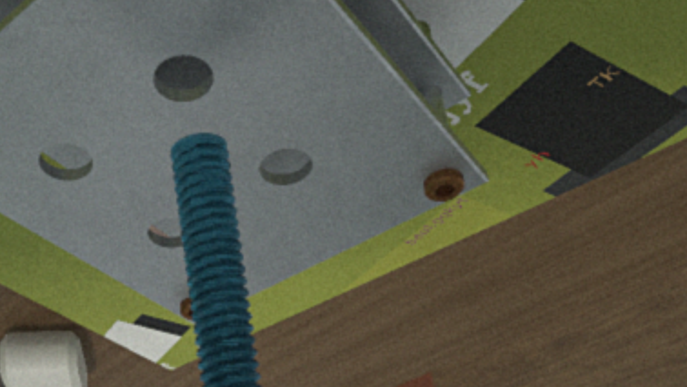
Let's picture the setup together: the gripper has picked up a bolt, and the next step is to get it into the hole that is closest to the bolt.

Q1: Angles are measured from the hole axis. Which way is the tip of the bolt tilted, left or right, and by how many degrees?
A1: Left, 5 degrees
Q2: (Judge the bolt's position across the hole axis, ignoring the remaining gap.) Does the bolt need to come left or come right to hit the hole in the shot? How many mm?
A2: Left, 2 mm
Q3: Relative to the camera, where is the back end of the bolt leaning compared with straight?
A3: Away from the camera
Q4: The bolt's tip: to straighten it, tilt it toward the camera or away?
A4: Away, by 14°.
